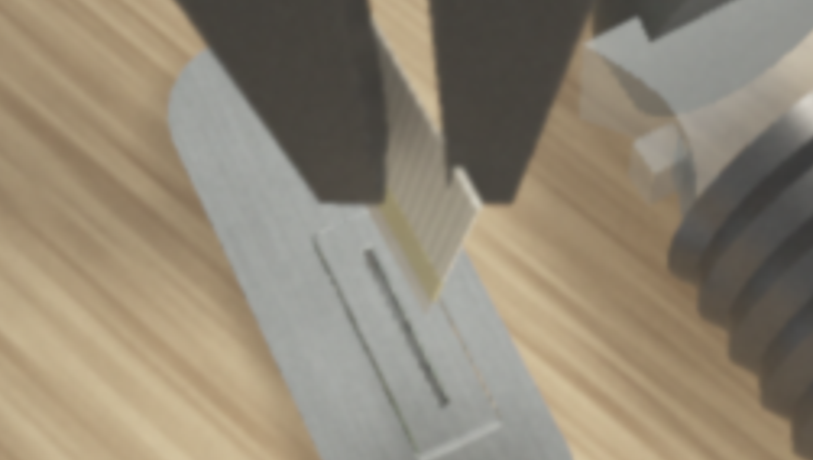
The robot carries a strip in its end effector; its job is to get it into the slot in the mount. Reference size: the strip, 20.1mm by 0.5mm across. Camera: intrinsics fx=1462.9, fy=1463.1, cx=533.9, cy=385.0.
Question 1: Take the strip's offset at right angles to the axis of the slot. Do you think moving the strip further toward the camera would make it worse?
No
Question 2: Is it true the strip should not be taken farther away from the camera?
Yes
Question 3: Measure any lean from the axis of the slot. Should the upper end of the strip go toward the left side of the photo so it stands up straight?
Yes
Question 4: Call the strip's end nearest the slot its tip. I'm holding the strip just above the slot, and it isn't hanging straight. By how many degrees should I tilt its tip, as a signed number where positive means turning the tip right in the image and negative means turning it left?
10°
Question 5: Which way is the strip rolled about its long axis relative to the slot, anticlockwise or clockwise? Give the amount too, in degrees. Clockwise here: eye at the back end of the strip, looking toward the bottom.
anticlockwise, 4°
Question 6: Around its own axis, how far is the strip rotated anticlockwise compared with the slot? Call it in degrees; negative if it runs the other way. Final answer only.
4
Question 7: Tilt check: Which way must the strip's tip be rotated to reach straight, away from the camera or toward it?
The tip must be rotated 8° toward the camera.
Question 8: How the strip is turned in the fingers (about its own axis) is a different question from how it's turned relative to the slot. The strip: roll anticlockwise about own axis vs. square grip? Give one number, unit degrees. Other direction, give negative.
30
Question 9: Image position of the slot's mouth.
(404, 324)
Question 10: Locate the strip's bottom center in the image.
(378, 224)
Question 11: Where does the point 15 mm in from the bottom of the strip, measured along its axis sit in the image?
(397, 165)
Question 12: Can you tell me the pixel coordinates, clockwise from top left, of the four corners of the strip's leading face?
(328, 140), (333, 138), (428, 309), (423, 312)
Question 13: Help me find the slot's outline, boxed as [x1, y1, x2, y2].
[361, 246, 448, 406]
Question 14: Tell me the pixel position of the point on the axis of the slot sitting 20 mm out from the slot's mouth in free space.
(388, 247)
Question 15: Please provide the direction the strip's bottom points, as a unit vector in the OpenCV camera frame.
[-0.21, 0.24, 0.95]
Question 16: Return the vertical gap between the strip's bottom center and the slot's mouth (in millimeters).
21 mm
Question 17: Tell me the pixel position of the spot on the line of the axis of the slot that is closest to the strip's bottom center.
(387, 241)
